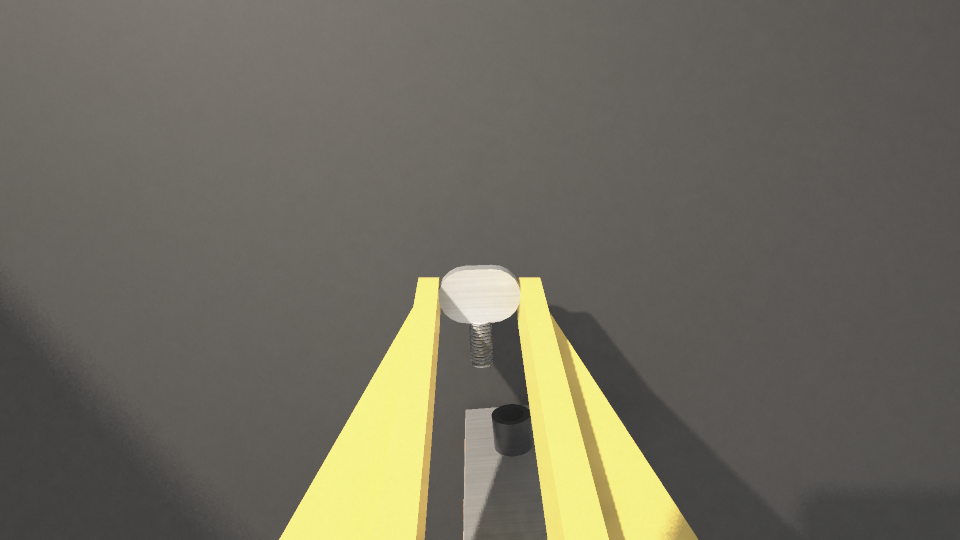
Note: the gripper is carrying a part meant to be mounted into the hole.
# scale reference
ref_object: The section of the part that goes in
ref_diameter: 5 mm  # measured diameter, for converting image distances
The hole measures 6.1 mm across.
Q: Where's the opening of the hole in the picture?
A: [510, 414]
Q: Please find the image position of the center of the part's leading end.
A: [481, 362]
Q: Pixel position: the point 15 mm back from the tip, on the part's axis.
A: [479, 298]
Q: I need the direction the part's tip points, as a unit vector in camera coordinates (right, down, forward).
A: [0.04, 0.94, 0.34]
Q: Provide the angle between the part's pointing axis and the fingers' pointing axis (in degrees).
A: 96
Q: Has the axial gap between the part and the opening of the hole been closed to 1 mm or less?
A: no
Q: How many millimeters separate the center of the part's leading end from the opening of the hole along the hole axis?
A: 16 mm
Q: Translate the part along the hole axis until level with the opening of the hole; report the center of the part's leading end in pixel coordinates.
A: [488, 427]
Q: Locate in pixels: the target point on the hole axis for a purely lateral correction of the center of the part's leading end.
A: [505, 350]
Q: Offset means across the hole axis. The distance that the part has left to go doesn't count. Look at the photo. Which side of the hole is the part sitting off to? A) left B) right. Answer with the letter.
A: A
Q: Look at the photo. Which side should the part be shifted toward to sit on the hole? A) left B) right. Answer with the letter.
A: B
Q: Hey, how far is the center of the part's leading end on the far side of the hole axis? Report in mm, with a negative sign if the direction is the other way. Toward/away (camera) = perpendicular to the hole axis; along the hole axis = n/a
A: -5
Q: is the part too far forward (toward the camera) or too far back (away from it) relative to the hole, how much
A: too far forward, 5 mm
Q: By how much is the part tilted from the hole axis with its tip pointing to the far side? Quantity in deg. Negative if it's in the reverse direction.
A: 1
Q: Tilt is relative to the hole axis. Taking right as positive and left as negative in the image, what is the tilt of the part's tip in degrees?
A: -3°
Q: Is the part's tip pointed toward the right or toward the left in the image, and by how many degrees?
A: Toward the left, 3°
